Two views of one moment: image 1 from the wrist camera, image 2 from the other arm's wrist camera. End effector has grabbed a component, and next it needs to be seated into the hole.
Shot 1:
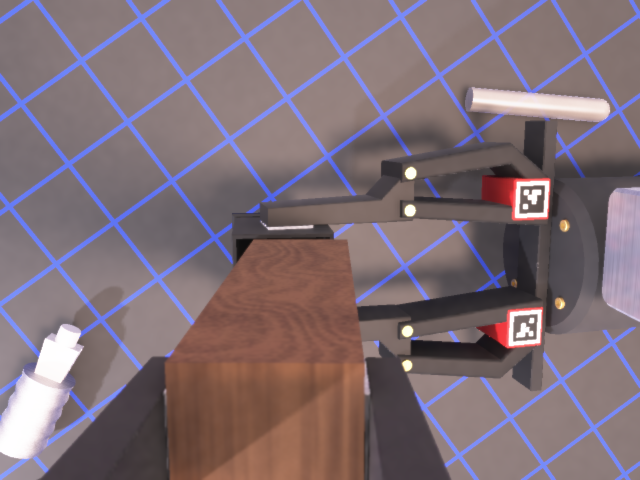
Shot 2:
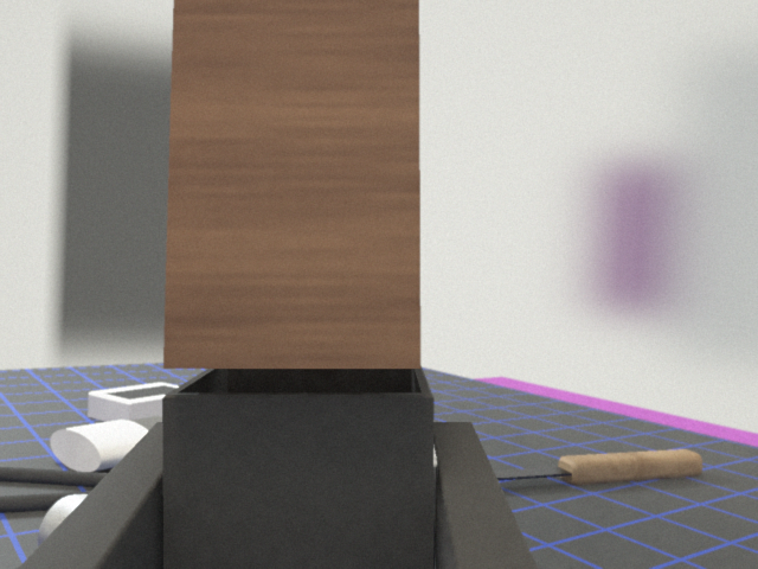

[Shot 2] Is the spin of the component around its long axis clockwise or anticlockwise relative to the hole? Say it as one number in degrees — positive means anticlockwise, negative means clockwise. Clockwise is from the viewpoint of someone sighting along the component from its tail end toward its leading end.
0
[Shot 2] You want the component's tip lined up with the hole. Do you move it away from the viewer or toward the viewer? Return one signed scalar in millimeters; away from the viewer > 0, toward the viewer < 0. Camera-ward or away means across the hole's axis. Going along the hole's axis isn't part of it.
+6.2
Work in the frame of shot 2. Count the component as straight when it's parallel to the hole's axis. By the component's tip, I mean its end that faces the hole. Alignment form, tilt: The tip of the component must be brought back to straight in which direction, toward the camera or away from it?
The tip must be brought back 7° away from the camera.
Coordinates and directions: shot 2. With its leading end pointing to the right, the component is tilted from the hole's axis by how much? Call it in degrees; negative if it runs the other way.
-1
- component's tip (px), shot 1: [300, 285]
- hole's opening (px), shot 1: [283, 283]
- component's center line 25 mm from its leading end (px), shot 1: [297, 303]
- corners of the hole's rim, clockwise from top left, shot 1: [236, 238], [330, 236], [330, 326], [238, 329]
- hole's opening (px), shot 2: [310, 374]
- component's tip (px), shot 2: [305, 366]
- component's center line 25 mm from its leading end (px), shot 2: [306, 210]
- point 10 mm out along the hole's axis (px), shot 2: [310, 314]
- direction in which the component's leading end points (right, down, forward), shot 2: [0.00, 1.00, -0.09]
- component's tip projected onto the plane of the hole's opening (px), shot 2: [305, 380]
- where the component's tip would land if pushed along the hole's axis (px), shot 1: [300, 283]
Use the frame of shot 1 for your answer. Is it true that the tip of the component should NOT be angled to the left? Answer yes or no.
no
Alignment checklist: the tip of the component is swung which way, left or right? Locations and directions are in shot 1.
right
